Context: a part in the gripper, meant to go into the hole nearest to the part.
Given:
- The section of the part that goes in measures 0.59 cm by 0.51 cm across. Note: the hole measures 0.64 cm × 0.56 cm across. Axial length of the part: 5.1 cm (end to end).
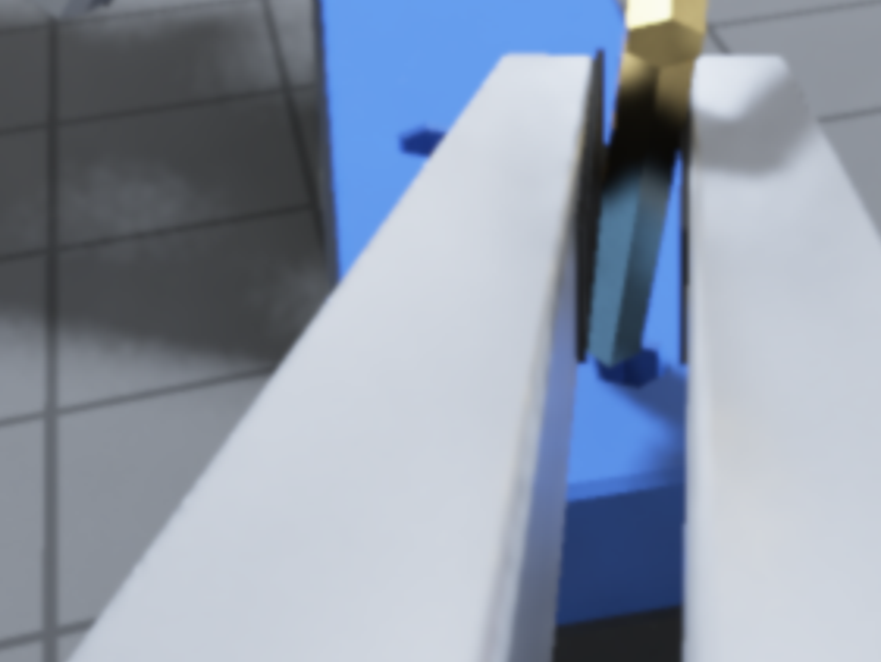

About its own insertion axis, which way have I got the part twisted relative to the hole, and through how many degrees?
Clockwise, through 13 degrees.
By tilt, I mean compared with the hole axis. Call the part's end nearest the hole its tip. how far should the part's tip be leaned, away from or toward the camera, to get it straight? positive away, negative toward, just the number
-29°
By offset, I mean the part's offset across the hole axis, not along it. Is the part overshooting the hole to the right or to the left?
left
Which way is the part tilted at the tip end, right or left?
Left
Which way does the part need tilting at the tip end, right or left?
Right
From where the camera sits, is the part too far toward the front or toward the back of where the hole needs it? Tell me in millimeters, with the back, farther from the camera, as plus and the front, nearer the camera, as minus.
-0.7 mm
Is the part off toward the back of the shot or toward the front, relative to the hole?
Toward the front
